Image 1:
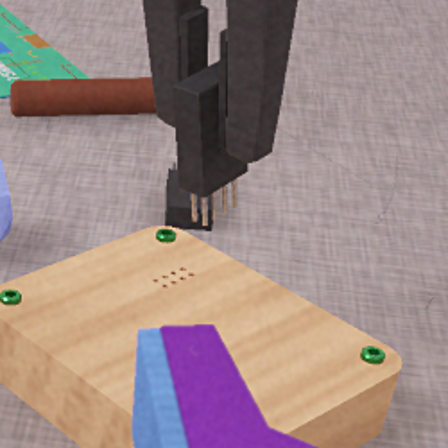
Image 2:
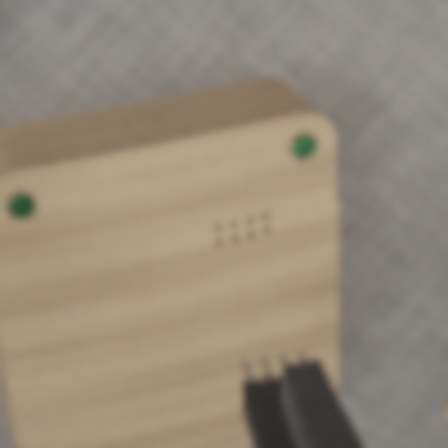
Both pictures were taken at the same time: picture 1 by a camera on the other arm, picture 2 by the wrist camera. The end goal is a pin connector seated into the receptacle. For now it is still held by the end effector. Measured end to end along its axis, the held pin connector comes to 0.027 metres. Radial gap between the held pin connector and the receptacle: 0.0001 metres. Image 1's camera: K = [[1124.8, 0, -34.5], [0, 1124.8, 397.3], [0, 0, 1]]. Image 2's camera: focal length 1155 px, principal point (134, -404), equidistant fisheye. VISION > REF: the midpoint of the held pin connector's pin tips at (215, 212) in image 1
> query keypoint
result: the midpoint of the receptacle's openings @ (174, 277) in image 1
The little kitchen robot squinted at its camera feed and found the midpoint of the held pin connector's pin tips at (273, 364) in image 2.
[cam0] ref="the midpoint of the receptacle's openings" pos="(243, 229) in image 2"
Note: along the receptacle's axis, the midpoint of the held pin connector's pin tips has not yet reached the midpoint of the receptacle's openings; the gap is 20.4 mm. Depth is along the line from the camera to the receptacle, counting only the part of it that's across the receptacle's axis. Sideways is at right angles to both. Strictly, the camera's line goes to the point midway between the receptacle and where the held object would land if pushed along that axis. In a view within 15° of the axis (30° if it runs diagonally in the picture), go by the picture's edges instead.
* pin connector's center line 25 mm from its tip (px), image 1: (209, 86)
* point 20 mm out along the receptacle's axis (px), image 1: (188, 187)
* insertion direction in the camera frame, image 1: [-0.02, 0.79, 0.61]
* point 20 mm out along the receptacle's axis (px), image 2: (297, 298)
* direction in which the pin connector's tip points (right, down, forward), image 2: [-0.09, 0.06, 0.99]
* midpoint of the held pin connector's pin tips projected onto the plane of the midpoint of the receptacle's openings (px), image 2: (222, 290)
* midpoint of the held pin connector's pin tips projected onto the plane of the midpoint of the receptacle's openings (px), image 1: (198, 306)

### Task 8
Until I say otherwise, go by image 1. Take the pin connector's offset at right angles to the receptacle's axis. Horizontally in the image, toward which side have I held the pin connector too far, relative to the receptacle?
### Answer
The right.

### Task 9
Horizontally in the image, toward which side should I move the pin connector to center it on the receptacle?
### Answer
The left.

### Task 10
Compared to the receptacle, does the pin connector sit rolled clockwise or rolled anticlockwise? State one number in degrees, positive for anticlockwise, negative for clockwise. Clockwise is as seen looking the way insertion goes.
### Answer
0

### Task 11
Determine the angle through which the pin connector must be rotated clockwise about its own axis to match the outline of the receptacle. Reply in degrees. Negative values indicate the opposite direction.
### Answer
0

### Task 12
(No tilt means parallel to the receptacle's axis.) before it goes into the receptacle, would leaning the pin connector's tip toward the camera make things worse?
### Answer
no

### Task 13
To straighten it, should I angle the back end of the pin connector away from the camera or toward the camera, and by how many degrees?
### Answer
Away from the camera, 5 degrees

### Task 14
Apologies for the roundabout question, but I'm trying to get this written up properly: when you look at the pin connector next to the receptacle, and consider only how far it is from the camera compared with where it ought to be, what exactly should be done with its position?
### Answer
Move it farther from the camera

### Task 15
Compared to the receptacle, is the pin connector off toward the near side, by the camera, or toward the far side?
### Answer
Toward the near side, 9.7 mm.

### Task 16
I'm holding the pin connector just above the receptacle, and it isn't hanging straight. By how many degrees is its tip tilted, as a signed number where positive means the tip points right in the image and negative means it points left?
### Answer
10°

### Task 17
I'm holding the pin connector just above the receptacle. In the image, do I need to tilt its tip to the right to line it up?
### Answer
No

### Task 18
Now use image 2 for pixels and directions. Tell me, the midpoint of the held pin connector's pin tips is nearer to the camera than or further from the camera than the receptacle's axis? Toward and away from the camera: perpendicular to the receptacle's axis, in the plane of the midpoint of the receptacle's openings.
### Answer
further

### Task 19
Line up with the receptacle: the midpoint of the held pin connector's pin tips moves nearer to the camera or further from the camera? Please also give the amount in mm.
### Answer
nearer, 7.9 mm
